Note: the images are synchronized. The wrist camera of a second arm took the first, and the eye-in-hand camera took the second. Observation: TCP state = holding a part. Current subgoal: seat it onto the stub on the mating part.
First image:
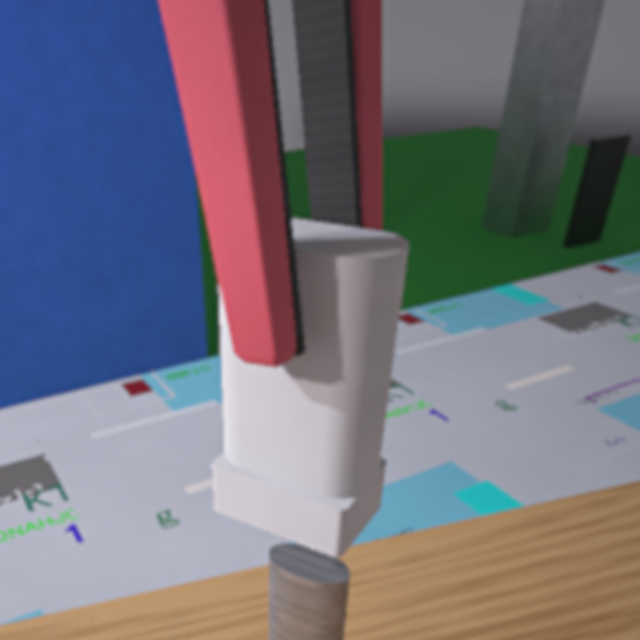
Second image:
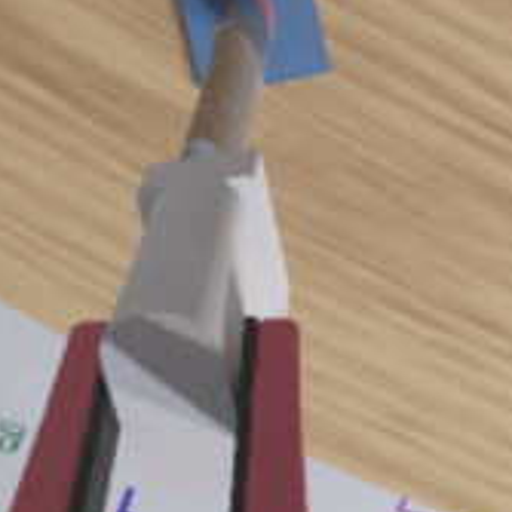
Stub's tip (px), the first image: [308, 562]
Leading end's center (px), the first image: [297, 509]
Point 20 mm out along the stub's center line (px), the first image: [313, 469]
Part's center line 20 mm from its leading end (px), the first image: [302, 398]
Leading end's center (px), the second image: [219, 230]
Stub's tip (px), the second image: [208, 186]
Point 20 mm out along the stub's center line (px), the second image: [194, 247]
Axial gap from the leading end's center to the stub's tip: 13 mm
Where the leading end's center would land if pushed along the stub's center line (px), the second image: [226, 191]
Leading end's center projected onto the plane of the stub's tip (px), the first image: [295, 568]
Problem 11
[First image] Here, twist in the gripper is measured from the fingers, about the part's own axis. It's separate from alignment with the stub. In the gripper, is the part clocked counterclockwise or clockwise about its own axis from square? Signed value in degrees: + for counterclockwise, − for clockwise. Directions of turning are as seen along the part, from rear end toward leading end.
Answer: +6.6
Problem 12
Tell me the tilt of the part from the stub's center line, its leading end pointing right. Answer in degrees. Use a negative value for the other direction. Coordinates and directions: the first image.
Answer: -0.5
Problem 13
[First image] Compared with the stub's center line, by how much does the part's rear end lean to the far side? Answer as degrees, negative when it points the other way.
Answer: +1.3
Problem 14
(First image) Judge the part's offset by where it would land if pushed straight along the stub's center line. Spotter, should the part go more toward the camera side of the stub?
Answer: No
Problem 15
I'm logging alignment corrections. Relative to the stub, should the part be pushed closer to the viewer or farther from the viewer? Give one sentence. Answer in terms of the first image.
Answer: It should be pushed farther from the viewer.
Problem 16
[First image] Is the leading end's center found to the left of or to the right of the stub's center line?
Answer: Left
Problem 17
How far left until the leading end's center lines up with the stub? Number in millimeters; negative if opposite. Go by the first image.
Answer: -2
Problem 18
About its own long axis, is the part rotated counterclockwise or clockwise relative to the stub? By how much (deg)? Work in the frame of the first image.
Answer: 2.2° clockwise
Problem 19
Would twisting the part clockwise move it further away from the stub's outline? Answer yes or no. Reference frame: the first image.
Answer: Yes
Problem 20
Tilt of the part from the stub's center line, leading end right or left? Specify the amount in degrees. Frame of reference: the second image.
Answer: 1.3° right
